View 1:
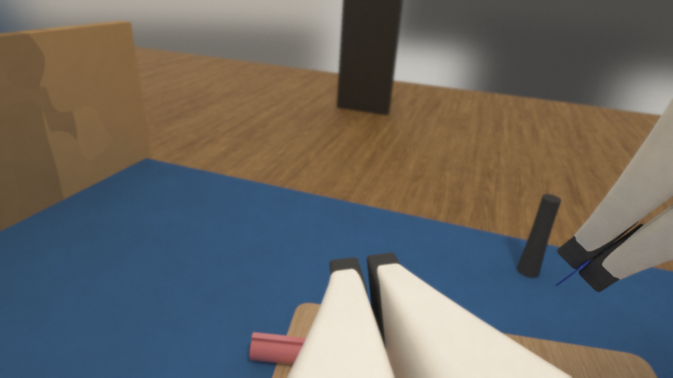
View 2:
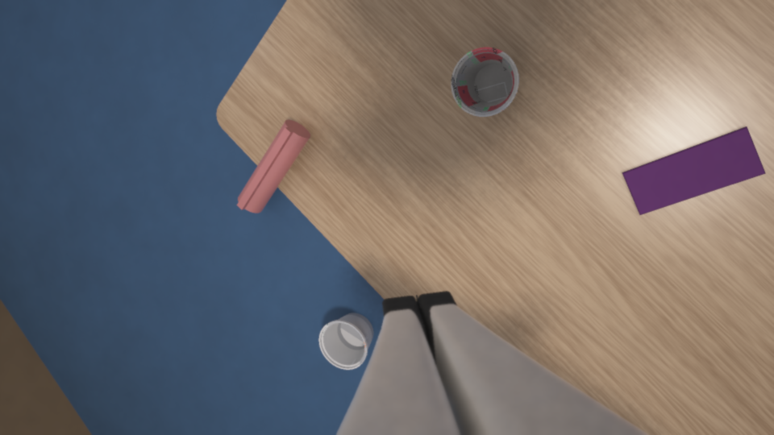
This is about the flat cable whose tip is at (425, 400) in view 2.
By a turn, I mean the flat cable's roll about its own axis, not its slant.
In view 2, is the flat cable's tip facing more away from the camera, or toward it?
away
